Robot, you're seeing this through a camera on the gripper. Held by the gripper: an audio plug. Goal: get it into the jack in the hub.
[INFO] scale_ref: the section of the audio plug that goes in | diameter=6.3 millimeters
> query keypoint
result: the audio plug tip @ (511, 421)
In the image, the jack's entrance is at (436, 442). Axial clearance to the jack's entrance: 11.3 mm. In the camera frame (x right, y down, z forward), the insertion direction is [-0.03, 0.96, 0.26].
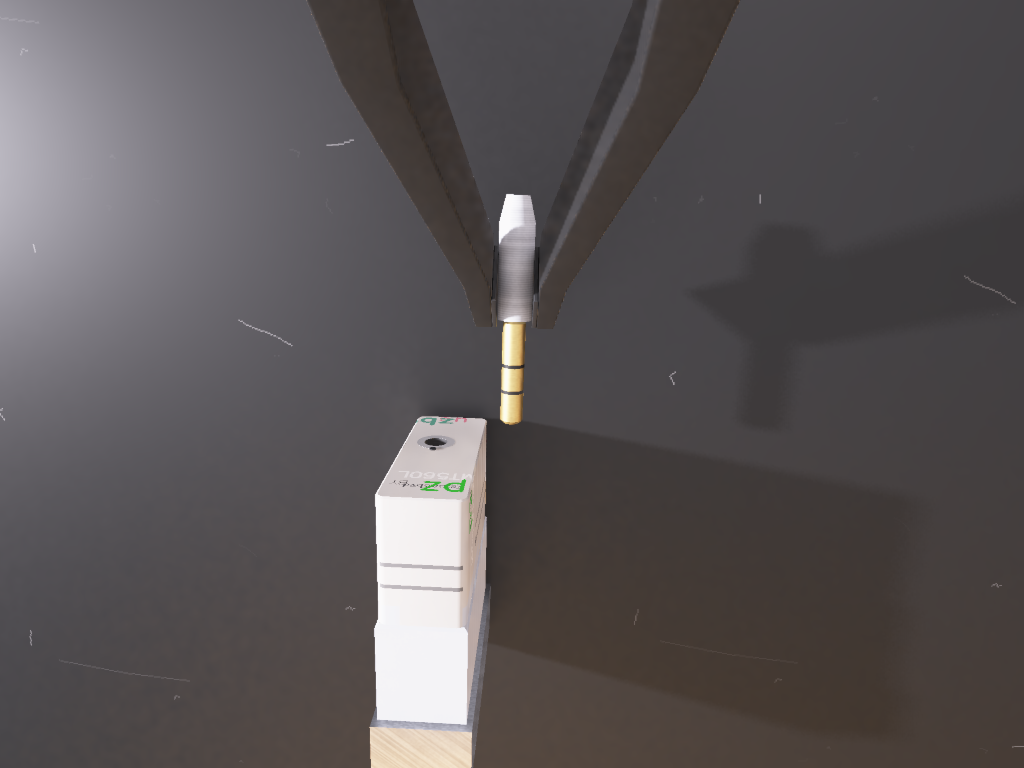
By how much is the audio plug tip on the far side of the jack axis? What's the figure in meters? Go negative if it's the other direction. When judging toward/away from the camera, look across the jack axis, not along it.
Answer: -0.0130

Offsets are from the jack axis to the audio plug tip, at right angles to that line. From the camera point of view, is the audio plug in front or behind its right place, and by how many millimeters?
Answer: In front, 13.0 mm

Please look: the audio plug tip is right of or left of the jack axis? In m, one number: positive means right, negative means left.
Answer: +0.0224

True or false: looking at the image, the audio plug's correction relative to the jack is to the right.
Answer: False

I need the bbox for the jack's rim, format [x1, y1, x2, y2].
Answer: [424, 438, 447, 446]

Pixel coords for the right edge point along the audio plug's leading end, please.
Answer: (518, 422)

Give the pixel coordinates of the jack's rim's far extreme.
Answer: (436, 438)

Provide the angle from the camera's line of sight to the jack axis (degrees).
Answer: 70

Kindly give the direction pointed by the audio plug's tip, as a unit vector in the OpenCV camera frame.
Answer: [-0.03, 0.96, 0.26]

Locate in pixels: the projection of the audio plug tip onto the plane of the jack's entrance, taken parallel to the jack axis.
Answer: (510, 458)
